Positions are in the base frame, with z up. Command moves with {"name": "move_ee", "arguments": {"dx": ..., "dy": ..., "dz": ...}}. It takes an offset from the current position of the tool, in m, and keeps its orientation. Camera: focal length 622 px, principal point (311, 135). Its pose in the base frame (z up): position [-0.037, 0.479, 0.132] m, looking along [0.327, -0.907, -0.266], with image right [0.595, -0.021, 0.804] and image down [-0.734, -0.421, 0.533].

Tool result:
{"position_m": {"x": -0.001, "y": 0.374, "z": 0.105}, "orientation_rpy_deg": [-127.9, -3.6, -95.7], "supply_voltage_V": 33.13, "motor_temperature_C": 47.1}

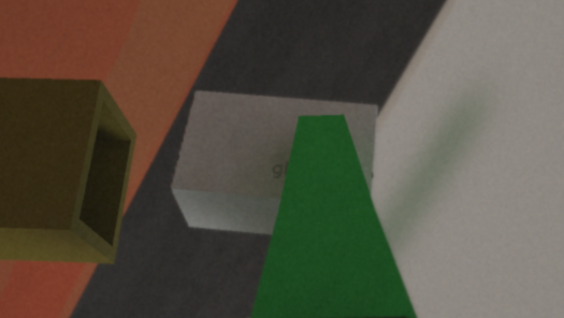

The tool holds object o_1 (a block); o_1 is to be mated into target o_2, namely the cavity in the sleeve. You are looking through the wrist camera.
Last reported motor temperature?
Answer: 47.1 C
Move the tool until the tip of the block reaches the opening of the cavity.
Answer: {"name": "move_ee", "arguments": {"dx": -0.012, "dy": 0.005, "dz": -0.008}}
